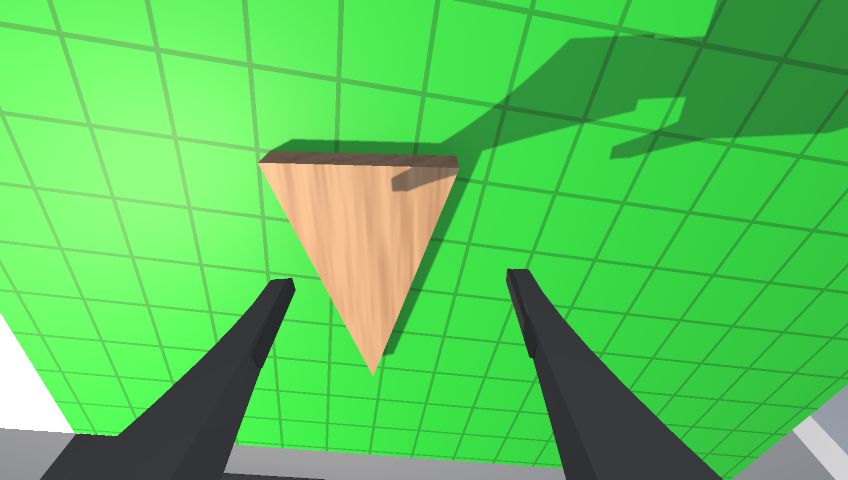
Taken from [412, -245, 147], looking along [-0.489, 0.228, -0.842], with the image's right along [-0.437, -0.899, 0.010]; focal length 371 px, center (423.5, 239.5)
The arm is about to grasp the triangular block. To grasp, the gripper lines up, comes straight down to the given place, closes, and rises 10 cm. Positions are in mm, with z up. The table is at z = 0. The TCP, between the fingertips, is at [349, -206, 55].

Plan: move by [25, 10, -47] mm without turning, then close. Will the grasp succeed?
No

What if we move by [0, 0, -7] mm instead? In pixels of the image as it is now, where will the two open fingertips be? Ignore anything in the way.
[300, 269] and [501, 261]

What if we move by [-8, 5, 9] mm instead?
[287, 326] and [504, 318]

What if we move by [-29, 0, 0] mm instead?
[344, 341] and [533, 333]

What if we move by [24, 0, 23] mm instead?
[204, 275] and [491, 263]

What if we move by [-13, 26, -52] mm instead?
[297, 251] and [440, 245]

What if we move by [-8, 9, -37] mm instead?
[313, 247] and [473, 240]

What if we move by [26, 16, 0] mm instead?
[194, 240] and [423, 230]

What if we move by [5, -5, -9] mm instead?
[304, 251] and [510, 242]
